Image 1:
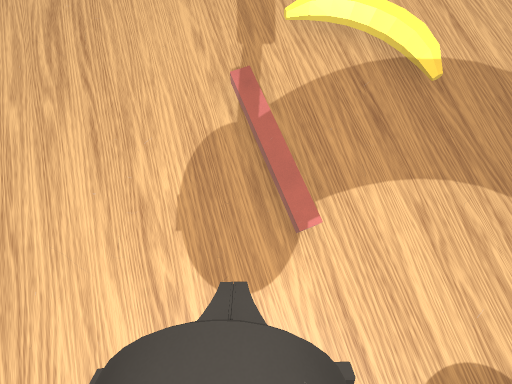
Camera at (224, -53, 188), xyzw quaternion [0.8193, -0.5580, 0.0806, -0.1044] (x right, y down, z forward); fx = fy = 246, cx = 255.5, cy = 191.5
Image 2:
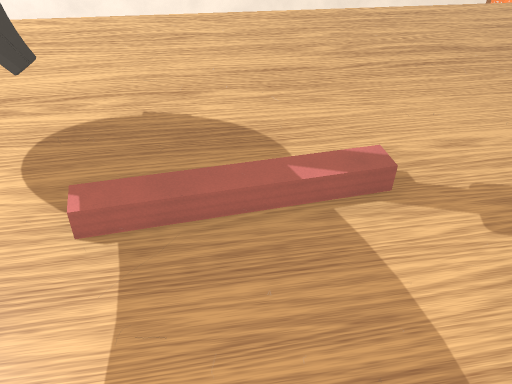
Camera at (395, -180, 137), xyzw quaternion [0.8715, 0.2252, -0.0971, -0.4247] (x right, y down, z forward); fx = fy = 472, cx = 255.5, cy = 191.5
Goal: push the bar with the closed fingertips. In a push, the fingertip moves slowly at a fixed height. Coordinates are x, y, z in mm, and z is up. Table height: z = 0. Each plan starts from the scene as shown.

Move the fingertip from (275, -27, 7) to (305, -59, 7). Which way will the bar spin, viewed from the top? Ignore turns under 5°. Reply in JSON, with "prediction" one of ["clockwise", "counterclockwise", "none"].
{"prediction": "counterclockwise"}

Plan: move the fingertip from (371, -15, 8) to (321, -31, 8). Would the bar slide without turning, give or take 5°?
No.

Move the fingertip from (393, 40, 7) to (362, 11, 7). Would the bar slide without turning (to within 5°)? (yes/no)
yes
